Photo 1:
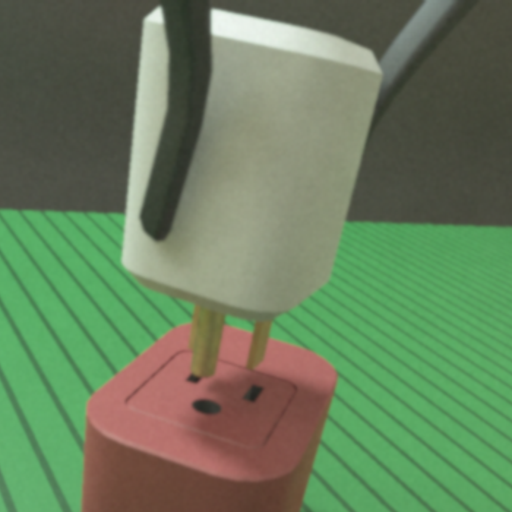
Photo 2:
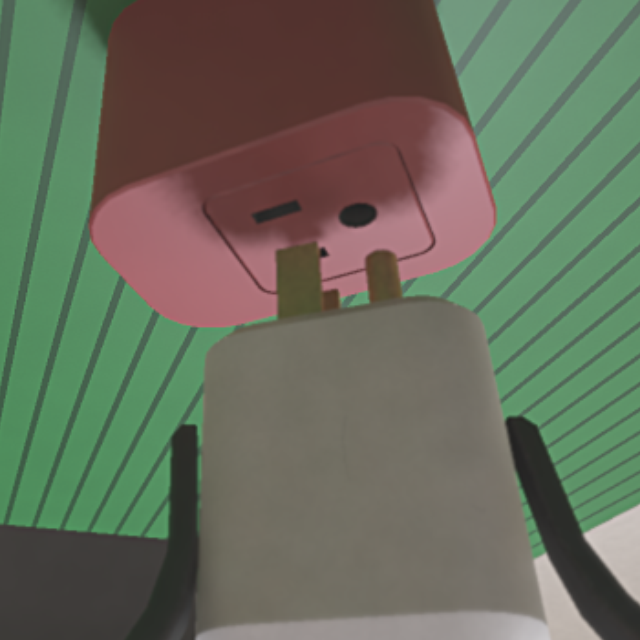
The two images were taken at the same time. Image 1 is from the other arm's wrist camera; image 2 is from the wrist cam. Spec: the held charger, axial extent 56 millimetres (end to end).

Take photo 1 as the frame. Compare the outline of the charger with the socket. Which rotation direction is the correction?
Counterclockwise
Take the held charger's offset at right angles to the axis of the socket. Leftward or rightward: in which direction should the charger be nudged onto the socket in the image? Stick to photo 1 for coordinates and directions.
Rightward
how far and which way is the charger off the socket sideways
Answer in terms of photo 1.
1.3 mm left
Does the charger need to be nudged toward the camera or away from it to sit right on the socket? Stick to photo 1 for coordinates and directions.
Away from it
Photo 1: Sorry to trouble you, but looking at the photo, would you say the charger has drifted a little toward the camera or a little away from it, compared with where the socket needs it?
toward
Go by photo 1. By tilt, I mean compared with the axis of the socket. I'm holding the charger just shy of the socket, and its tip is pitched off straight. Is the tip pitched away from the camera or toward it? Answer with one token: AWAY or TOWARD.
TOWARD
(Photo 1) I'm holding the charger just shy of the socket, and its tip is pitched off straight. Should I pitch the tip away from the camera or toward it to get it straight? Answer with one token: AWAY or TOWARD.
AWAY
